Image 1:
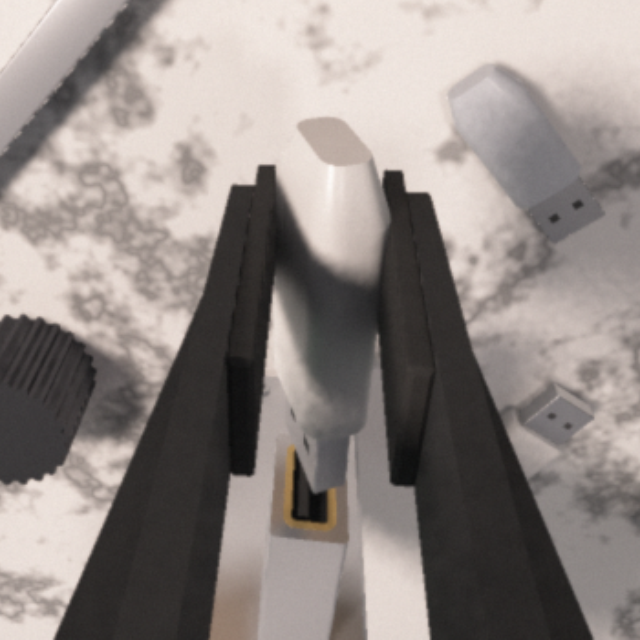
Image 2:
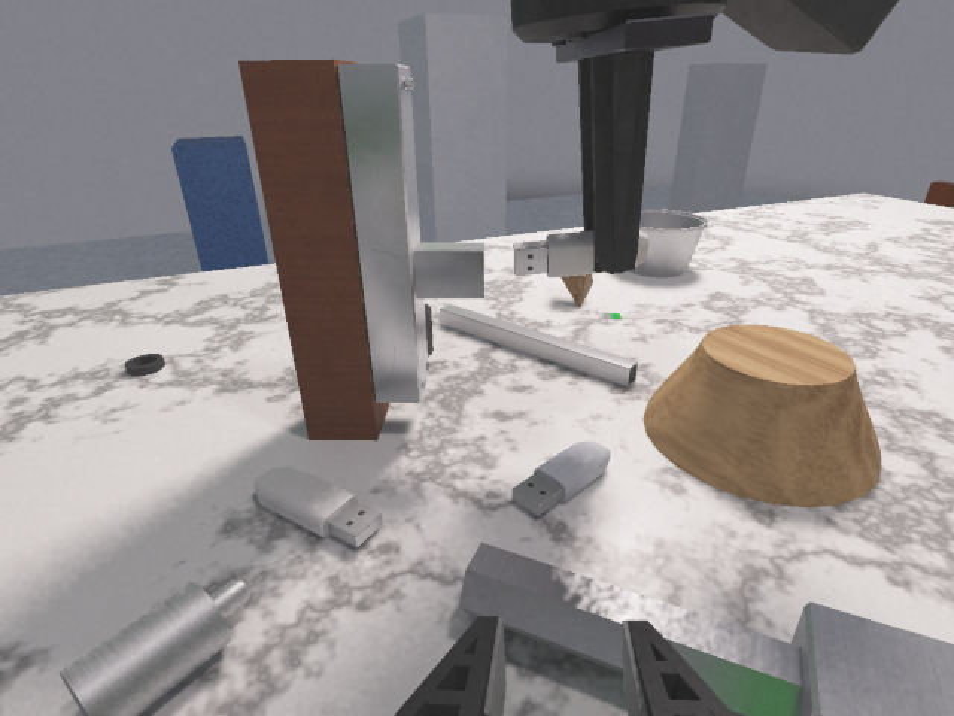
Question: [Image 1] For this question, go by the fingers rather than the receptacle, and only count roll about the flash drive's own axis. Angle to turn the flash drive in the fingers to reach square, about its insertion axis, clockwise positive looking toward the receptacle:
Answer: +21°

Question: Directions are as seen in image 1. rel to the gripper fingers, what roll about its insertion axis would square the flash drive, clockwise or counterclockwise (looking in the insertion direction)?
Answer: clockwise

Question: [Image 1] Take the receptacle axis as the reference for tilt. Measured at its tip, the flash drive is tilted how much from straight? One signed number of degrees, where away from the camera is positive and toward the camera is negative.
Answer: +5°

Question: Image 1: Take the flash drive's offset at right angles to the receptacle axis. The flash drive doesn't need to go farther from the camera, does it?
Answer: Yes, it does.

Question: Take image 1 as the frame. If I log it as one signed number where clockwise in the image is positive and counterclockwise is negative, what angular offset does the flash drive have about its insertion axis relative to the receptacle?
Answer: -21°

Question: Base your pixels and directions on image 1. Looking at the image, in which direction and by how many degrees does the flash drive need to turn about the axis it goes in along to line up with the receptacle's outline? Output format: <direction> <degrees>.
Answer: clockwise 21

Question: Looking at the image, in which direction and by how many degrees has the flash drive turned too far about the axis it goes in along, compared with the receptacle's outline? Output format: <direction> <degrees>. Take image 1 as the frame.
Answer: counterclockwise 21

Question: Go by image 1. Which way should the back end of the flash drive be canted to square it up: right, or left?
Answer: It should be canted right.

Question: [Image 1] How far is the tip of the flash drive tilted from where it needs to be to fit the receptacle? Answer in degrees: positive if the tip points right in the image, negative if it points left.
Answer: +3°

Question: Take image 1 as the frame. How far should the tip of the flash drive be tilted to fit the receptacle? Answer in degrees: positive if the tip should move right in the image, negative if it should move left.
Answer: -3°
